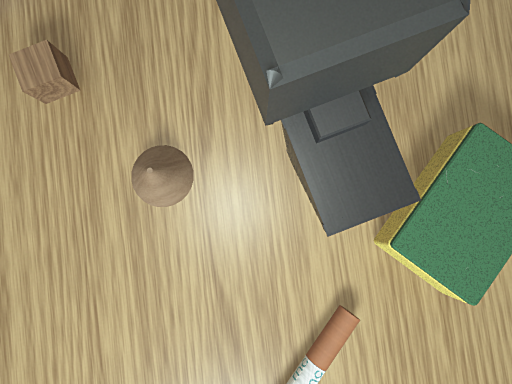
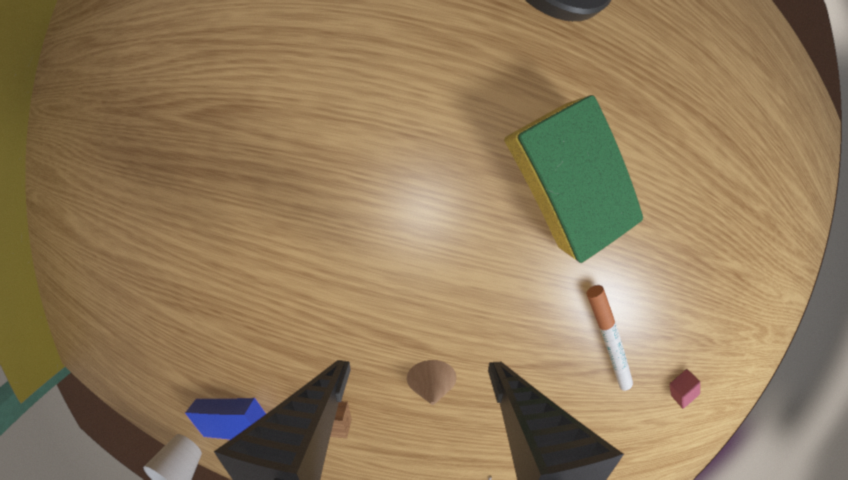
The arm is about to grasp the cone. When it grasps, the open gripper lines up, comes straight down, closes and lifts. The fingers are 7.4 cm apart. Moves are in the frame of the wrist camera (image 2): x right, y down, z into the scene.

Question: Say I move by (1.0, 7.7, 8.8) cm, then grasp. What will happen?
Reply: The fingers miss it, and close on air.

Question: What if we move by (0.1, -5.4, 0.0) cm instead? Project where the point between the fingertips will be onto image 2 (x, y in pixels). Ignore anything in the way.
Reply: (420, 267)

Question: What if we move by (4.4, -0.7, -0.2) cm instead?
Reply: (502, 355)

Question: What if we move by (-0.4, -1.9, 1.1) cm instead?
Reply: (412, 328)

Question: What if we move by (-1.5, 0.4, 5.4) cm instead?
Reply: (398, 341)

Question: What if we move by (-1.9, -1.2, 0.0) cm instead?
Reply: (382, 347)

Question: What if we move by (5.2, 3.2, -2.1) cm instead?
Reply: (519, 432)
